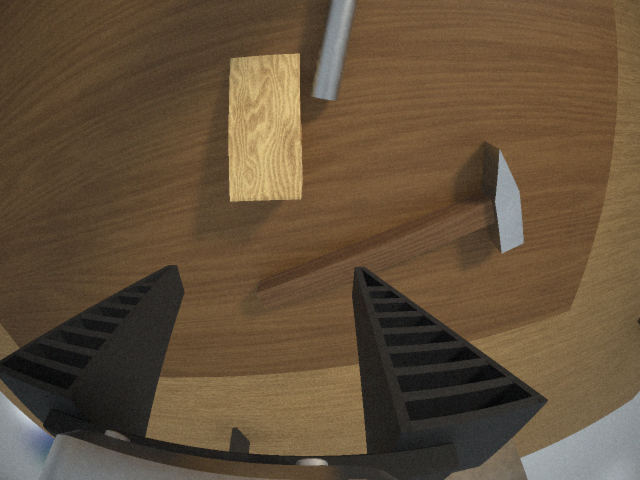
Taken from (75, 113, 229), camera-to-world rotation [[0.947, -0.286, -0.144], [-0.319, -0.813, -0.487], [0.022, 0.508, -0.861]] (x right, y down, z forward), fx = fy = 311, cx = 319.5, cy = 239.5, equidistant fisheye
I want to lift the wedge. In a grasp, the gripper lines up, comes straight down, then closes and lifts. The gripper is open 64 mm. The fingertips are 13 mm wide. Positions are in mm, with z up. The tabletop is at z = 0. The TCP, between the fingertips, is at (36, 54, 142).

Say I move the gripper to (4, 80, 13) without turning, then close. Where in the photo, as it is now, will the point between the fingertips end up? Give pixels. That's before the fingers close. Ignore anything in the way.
(235, 151)

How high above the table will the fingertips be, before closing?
13 mm

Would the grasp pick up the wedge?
No

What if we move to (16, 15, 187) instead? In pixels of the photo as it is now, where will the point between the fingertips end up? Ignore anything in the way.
(248, 447)

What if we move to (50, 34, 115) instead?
(318, 269)

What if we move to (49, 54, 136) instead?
(299, 261)

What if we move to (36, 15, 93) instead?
(304, 277)
